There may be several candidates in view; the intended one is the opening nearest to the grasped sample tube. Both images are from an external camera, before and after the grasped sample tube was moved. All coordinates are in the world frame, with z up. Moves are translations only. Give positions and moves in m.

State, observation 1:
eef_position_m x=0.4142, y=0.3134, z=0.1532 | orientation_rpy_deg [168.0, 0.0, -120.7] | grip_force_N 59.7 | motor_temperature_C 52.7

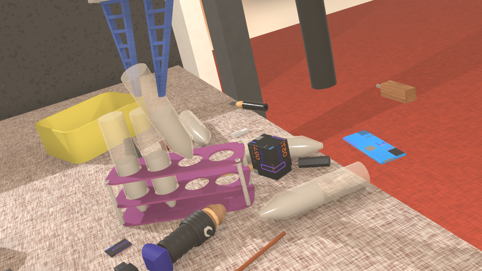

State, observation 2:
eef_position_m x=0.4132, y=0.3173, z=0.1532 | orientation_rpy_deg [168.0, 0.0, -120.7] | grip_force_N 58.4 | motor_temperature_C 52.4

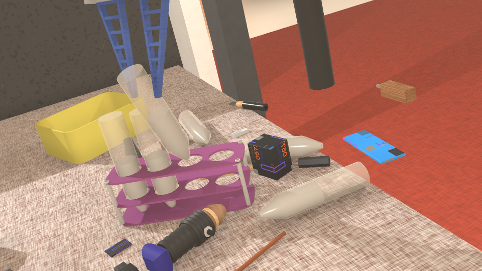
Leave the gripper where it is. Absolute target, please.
x=0.4132, y=0.3173, z=0.1532
